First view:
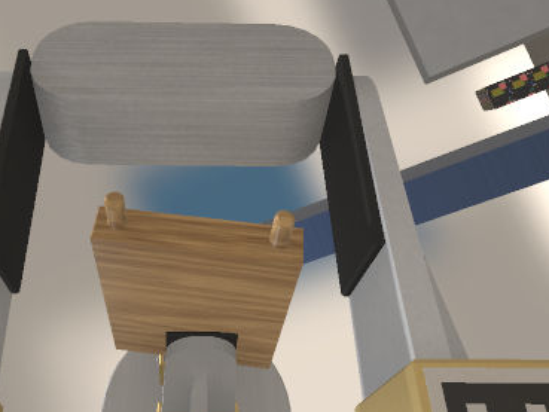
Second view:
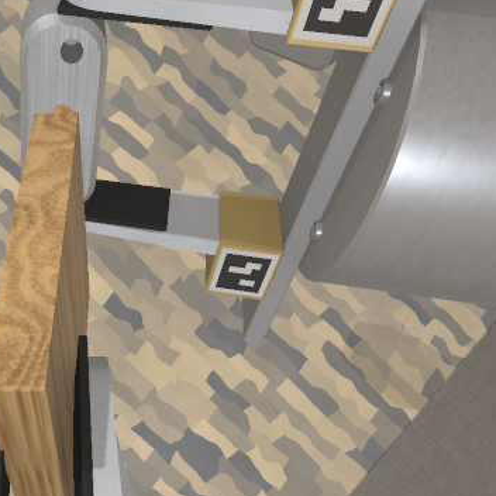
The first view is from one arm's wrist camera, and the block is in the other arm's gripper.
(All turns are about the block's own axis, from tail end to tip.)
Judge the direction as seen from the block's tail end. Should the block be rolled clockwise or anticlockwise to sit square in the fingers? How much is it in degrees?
7° clockwise
